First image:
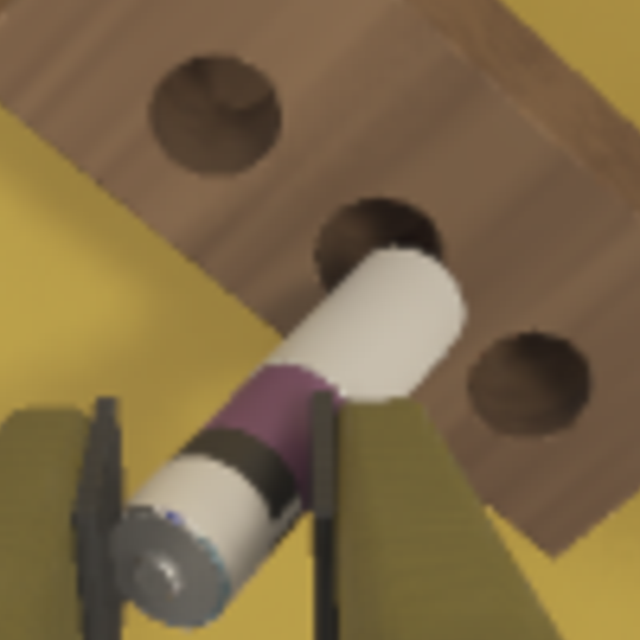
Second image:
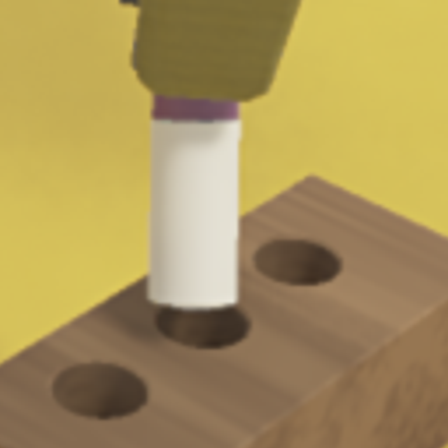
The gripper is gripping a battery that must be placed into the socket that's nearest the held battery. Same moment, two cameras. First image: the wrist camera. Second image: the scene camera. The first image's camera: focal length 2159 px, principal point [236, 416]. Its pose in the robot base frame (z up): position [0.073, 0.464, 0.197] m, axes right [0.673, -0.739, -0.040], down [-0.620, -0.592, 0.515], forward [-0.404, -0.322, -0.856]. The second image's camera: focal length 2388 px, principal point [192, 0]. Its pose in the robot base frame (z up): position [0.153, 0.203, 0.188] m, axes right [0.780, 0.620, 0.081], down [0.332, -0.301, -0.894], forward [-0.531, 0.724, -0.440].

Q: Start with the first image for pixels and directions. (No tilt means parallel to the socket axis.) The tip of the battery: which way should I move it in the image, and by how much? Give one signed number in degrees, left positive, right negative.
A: 25°
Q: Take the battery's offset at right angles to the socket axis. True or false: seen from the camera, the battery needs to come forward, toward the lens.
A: True
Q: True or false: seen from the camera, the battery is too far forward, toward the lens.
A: False
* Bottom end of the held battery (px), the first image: [408, 300]
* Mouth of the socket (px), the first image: [378, 258]
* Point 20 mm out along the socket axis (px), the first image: [382, 371]
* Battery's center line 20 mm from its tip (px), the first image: [308, 410]
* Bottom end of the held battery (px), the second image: [192, 302]
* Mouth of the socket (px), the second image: [202, 320]
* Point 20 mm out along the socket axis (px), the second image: [217, 177]
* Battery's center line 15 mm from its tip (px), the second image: [194, 175]
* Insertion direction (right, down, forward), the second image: [-0.08, 0.89, 0.44]
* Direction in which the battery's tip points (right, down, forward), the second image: [-0.02, 1.00, 0.02]
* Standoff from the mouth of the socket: 4.4 mm
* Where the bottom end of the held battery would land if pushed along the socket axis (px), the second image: [189, 332]
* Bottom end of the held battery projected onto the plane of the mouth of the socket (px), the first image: [407, 277]
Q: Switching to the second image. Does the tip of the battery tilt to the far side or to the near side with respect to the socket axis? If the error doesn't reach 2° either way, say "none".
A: Near side
